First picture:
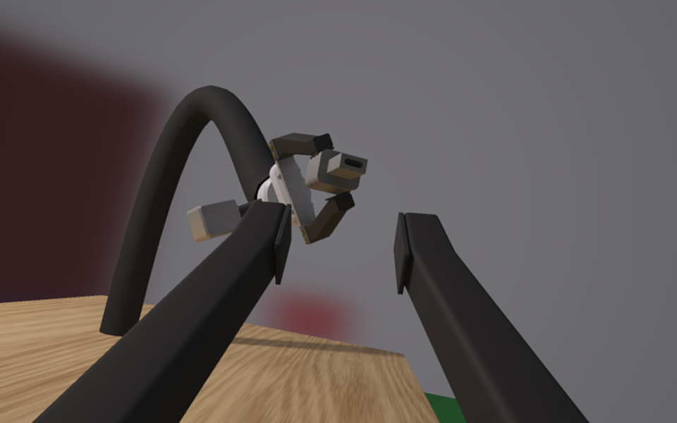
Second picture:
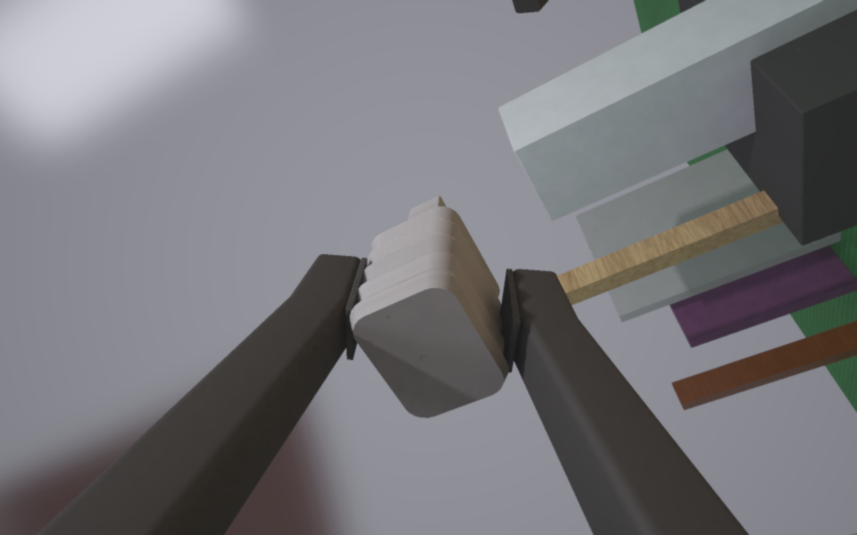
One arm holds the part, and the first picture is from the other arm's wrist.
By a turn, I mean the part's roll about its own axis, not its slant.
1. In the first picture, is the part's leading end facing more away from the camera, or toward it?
Toward
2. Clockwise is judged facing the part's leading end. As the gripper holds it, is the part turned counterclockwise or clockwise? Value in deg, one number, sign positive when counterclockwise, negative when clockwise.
-32
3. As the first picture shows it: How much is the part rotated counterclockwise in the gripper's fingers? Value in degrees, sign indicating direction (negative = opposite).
-32
